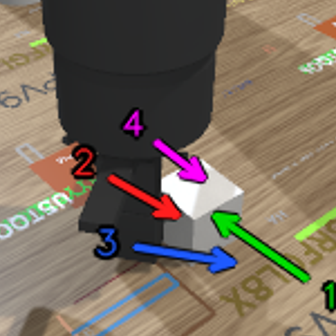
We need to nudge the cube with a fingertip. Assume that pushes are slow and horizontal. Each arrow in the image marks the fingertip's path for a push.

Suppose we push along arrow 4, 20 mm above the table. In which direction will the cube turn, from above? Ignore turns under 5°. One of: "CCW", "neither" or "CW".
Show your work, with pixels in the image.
The push goes from [157, 143] to [202, 178].
In the image, it goes mostly right.
The center of mass is at [196, 211]. Projected to the push's height, it's at [196, 202].
The push's line passes above the center of mass.
Pushing right, above the center of mass, turns it clockwise.
Answer: CW
